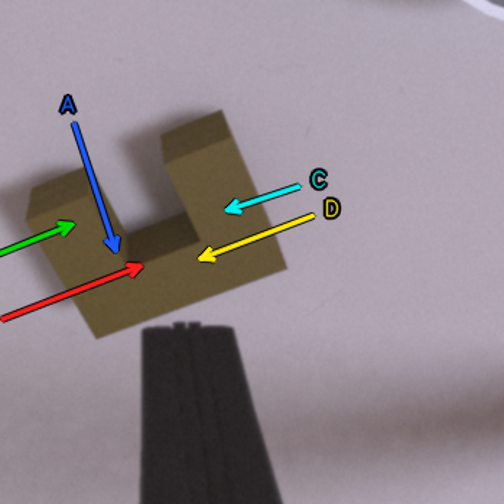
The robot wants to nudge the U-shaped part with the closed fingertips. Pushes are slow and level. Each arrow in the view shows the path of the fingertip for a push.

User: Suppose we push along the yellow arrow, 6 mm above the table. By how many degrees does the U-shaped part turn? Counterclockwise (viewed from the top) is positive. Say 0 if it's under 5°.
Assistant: -25
